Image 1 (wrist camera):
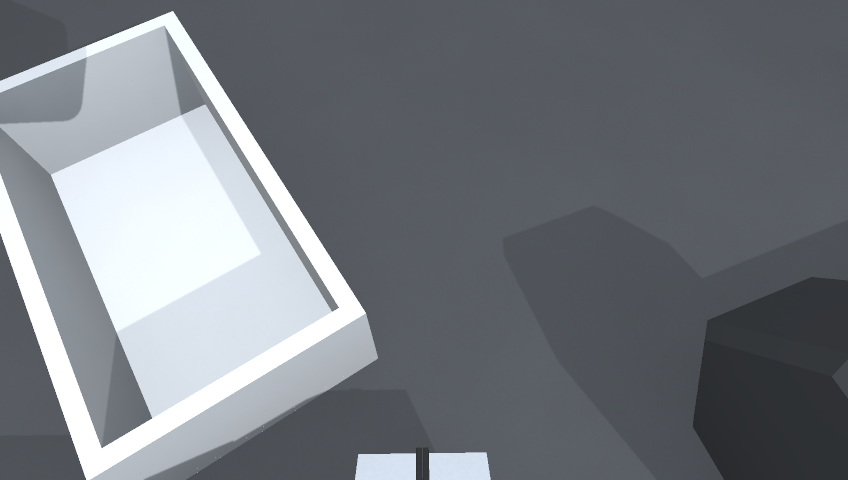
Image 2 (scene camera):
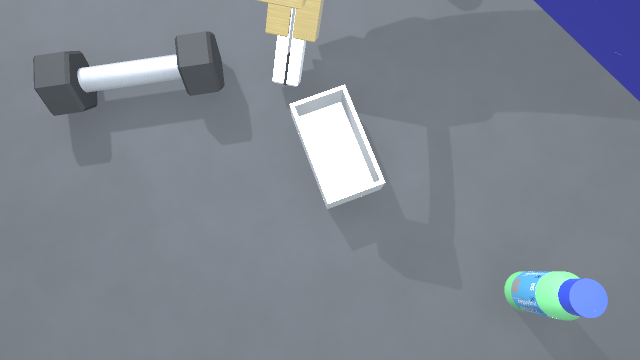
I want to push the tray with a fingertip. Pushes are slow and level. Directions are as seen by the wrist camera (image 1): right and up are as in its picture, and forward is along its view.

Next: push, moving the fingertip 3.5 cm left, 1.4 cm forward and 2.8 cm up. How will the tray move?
It slides along with almost no turn.

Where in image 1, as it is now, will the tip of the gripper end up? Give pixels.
(274, 335)
